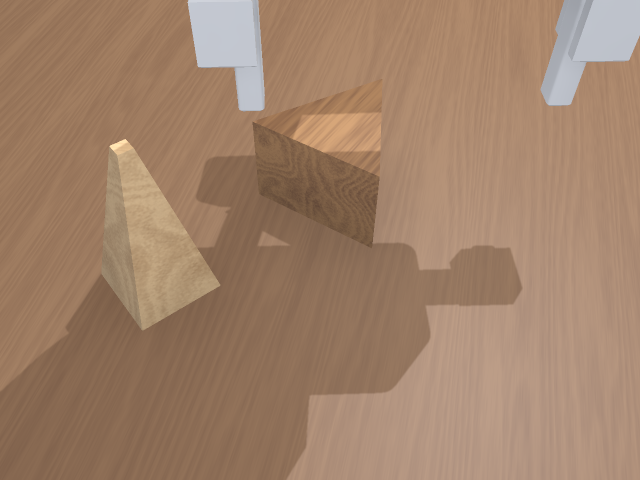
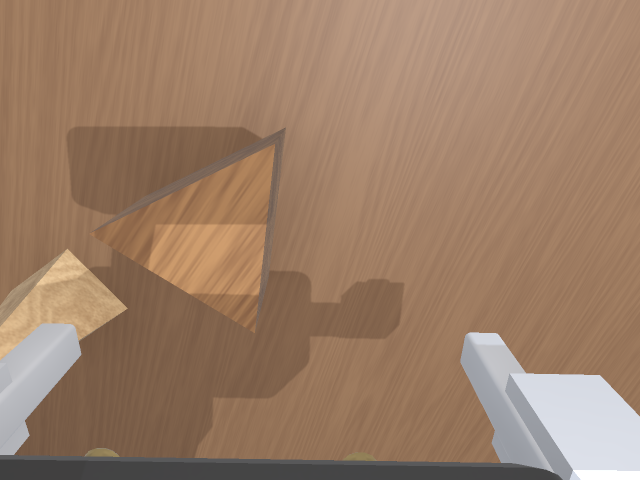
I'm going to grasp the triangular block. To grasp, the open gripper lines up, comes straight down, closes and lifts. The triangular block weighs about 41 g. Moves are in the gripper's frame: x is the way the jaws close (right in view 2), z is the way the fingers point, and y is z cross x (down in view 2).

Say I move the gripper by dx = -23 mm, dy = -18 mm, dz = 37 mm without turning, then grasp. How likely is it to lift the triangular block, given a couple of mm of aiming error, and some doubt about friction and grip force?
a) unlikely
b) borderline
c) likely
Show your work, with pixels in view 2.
Open fingertips: (60, 224) and (364, 232)
Their height above the table: 29 mm
Way in: clear.
The fingers overlap it by 13 mm from their tips.
Width at the pads: 53 mm
Once gripped, the pads press on it head-on.
Weight: about 41 g
Center of mass: (221, 220), 10 mm horizontally from the middle of where it's gripped
The pads can hold that.
Answer: c
